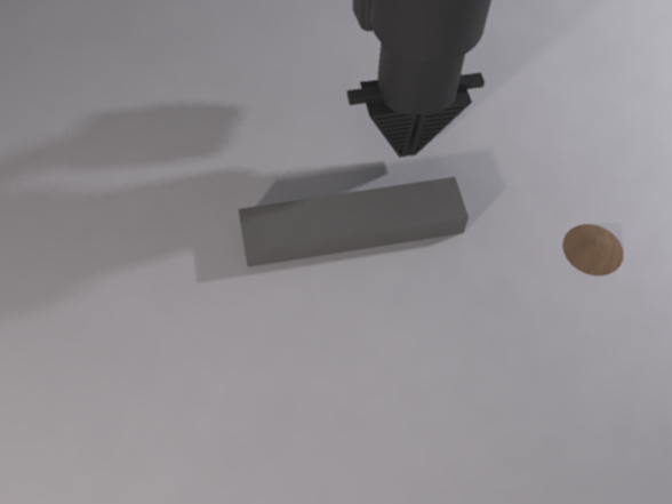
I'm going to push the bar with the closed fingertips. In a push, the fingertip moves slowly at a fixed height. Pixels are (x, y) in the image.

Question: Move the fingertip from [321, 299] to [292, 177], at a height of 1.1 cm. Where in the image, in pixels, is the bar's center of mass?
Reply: [352, 221]

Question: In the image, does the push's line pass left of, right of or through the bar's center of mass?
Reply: Left of it

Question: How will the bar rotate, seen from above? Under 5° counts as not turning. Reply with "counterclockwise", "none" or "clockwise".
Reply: clockwise
